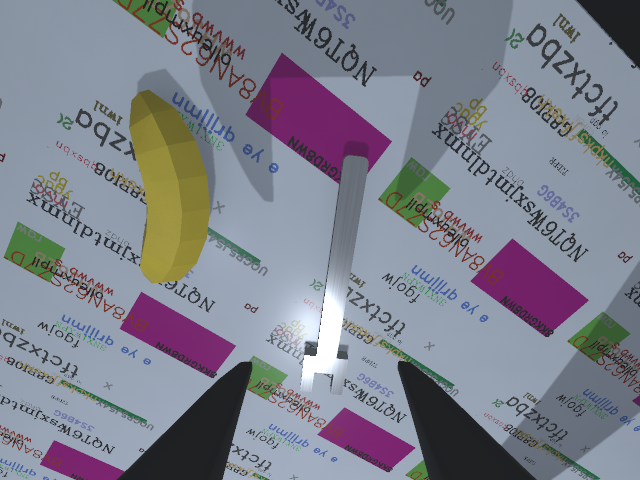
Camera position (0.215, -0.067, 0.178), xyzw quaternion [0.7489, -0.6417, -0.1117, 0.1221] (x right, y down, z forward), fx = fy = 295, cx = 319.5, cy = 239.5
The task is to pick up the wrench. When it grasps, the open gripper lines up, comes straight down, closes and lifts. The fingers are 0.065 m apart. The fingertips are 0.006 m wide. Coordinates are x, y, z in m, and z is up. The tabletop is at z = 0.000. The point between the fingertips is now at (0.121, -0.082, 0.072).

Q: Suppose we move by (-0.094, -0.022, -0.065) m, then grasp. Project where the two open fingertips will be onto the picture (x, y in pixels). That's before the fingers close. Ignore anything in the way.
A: (290, 404) and (376, 404)

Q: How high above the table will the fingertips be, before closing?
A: 0.006 m

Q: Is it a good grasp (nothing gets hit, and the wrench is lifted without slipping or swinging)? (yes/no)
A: no

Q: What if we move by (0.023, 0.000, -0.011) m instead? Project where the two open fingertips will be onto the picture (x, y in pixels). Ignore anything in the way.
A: (261, 309) and (403, 308)

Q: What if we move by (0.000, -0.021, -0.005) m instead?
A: (300, 364) and (440, 363)

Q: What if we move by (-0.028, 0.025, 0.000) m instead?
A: (194, 404) and (331, 404)

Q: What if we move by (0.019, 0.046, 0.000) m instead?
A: (147, 315) and (301, 314)

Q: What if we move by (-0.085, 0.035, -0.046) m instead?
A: (206, 409) and (301, 409)

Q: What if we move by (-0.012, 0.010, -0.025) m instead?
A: (243, 345) and (363, 345)

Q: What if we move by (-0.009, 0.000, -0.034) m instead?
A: (264, 334) and (379, 334)
